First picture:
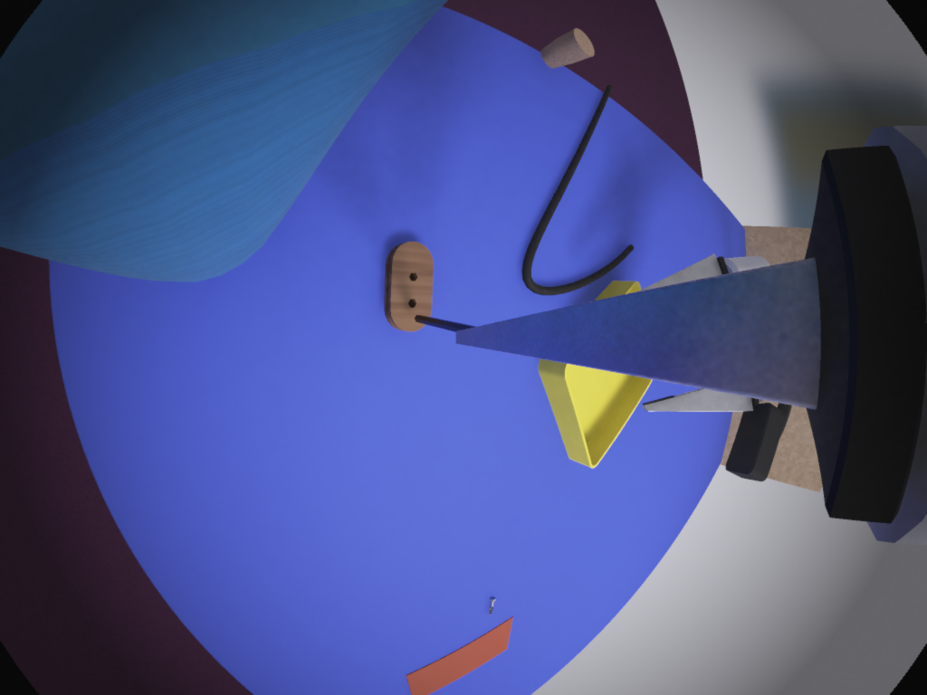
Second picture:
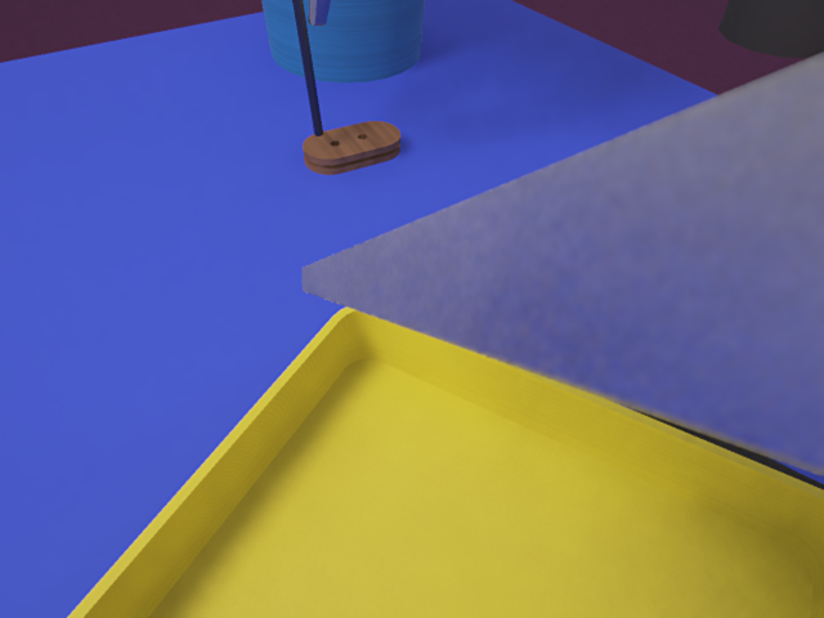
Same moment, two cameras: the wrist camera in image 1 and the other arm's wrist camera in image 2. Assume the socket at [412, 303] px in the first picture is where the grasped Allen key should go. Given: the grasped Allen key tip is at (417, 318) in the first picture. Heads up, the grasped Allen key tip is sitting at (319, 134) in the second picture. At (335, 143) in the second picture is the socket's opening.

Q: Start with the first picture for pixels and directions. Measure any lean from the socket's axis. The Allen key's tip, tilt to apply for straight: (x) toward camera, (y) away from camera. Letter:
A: x
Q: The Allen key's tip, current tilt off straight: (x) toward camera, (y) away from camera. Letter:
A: y
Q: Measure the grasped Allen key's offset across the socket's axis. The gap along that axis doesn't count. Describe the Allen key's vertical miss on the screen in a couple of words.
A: Too far down
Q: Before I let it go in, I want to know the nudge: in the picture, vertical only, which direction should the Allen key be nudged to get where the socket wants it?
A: Up
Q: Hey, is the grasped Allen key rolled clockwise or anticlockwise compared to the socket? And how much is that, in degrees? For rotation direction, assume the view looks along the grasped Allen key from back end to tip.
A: Hard to tell from this view: somewhere between 27° clockwise and 6° anticlockwise. I'd look again from closer, or from another side.
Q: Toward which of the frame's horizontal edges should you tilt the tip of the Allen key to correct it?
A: Toward the bottom edge
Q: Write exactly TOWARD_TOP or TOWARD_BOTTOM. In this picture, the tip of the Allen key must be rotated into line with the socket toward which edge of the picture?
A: TOWARD_BOTTOM
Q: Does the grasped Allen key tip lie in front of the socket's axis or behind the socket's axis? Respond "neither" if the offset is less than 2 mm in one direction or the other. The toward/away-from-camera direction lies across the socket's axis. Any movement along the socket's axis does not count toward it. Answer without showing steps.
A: neither
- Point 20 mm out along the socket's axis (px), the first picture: (433, 304)
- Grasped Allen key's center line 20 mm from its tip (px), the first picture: (435, 322)
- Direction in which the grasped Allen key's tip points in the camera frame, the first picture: [-0.50, -0.17, 0.85]
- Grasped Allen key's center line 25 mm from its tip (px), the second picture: (309, 76)
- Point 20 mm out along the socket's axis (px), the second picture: (332, 100)
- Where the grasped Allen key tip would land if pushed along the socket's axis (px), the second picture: (320, 147)
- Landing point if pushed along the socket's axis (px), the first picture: (412, 317)
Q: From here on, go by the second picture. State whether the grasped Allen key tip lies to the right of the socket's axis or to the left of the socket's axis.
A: Left
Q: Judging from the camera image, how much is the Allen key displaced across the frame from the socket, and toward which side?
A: 6.7 mm toward the left
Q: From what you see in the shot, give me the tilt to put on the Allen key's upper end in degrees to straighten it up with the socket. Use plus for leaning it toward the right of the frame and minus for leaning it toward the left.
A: 4°
